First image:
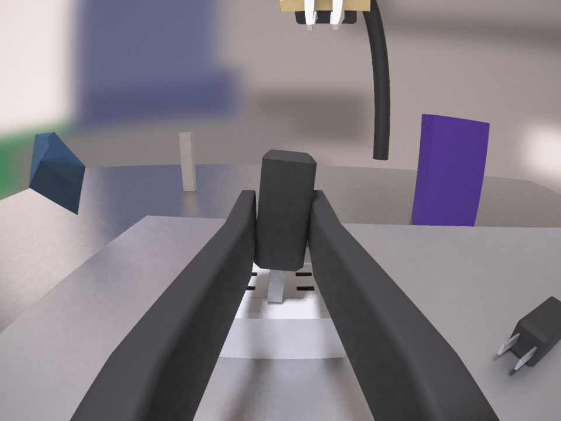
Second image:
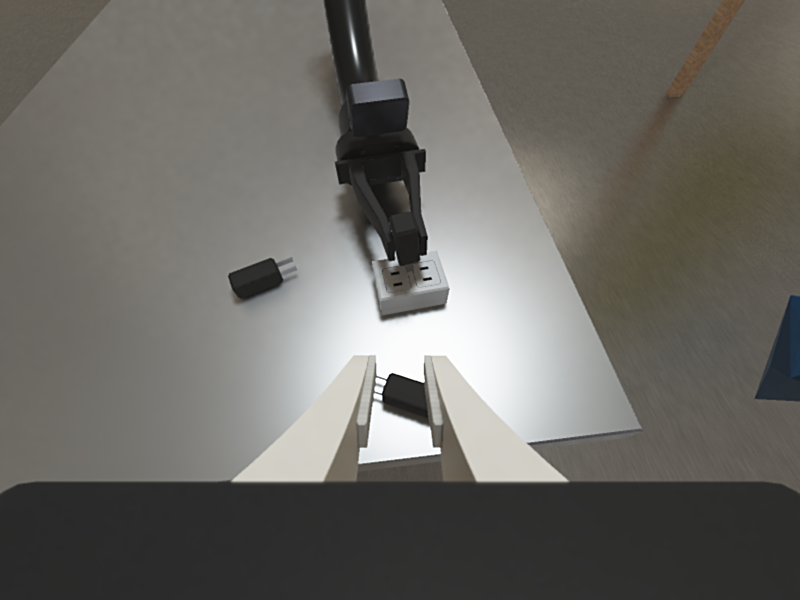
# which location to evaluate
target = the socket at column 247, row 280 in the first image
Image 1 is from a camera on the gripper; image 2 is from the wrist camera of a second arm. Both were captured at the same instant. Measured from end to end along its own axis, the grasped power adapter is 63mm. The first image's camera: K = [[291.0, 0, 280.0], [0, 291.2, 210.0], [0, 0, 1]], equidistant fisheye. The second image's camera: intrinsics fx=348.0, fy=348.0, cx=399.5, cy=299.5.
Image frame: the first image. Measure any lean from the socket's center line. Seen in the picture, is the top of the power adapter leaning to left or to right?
right
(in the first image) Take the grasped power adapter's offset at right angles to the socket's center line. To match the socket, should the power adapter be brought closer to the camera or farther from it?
Farther
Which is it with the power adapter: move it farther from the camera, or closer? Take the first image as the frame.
Move it farther from the camera, 13 mm.
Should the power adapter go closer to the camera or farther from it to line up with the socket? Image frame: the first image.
Farther
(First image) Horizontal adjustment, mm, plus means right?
-12 mm
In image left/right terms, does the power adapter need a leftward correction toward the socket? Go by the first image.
Yes
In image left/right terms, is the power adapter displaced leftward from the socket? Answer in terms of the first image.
No
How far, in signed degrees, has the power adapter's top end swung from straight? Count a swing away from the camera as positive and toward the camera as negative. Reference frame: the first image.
+4°
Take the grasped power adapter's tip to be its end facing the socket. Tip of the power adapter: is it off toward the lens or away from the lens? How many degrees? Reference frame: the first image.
Toward the lens, 4°
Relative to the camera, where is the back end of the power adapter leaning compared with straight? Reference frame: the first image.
Away from the camera
